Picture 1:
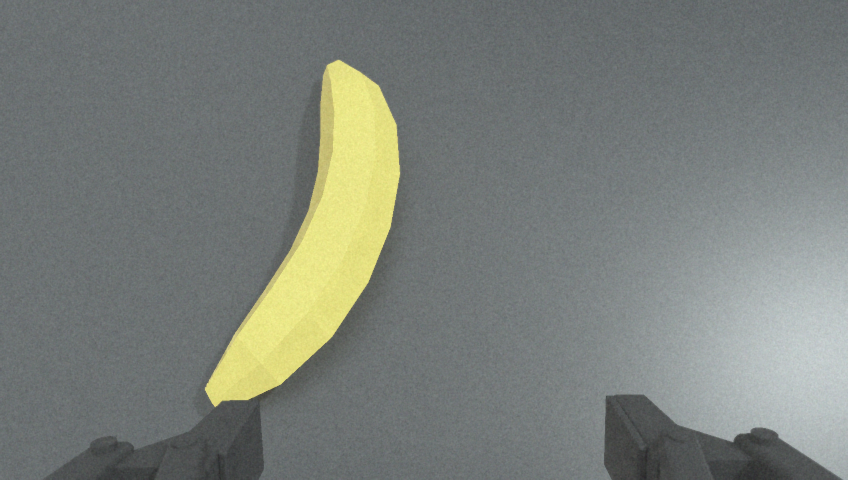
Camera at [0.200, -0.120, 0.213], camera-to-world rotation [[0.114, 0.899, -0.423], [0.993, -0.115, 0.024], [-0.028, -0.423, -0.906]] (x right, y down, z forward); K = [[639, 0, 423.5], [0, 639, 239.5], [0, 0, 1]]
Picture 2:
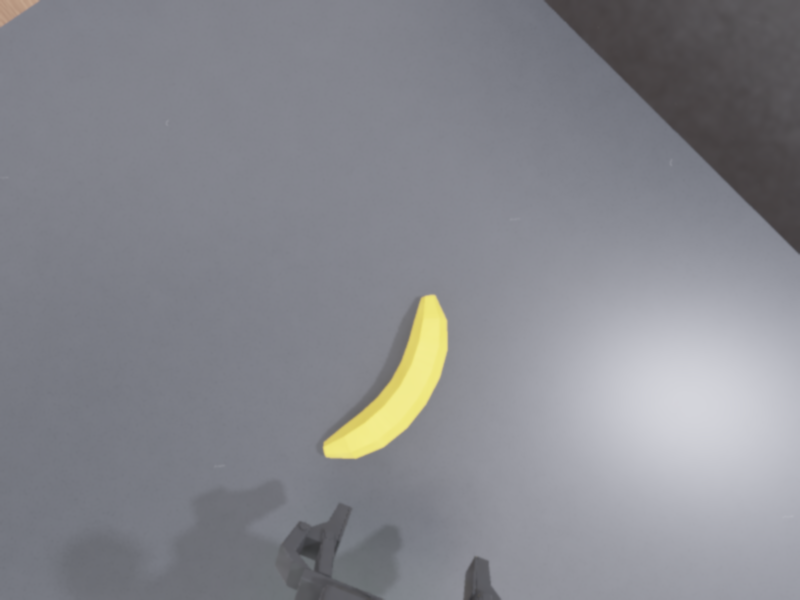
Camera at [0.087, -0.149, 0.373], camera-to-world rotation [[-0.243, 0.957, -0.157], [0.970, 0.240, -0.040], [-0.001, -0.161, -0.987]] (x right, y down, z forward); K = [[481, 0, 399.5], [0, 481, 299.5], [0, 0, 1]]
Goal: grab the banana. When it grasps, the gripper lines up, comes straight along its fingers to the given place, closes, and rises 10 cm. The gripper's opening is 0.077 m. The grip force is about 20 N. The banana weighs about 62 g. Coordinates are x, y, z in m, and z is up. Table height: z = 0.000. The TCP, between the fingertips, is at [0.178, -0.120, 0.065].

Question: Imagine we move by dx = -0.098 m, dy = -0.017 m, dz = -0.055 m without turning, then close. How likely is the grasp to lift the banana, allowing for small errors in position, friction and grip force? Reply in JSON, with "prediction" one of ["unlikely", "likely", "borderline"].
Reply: {"prediction": "likely"}

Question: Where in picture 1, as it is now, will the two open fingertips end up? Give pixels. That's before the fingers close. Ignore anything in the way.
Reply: [252, 189] and [461, 184]

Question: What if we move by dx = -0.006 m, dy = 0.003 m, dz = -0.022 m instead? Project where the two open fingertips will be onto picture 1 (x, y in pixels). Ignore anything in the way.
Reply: [293, 421] and [589, 417]

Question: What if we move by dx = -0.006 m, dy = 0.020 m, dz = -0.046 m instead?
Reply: [368, 429] and [629, 425]

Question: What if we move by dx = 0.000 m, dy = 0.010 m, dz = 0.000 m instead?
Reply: [308, 428] and [650, 424]
